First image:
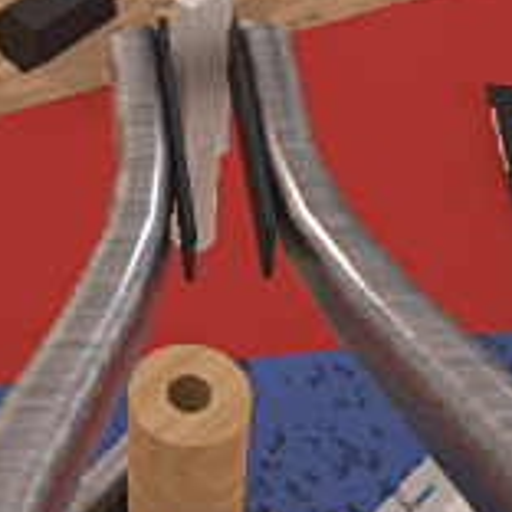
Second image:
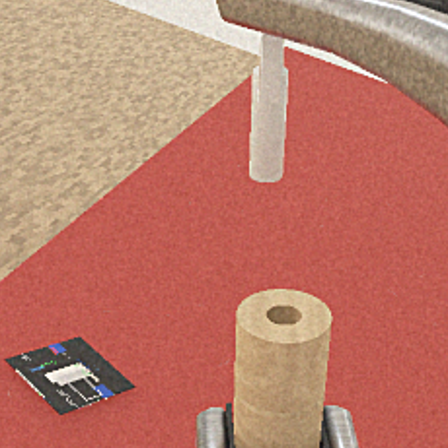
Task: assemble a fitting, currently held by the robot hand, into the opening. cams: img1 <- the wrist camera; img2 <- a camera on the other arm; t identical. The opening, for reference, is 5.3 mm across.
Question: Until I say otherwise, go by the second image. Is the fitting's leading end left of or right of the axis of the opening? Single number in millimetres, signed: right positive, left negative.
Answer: -3.6
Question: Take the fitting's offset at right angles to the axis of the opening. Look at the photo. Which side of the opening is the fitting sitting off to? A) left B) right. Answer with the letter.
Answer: A
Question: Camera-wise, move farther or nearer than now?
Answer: Nearer
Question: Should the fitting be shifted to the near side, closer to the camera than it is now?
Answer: Yes
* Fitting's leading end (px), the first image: (193, 236)
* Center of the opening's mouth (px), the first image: (189, 393)
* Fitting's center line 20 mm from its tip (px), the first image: (198, 102)
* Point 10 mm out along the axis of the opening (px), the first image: (191, 337)
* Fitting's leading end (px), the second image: (266, 175)
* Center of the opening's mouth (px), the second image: (284, 315)
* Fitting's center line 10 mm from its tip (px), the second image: (269, 107)
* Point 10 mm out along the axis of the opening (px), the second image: (287, 257)
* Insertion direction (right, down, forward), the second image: [0.00, 0.82, 0.57]
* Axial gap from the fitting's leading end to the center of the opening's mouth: 21.0 mm
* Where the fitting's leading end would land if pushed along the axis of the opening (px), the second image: (260, 300)
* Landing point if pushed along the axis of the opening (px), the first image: (188, 358)
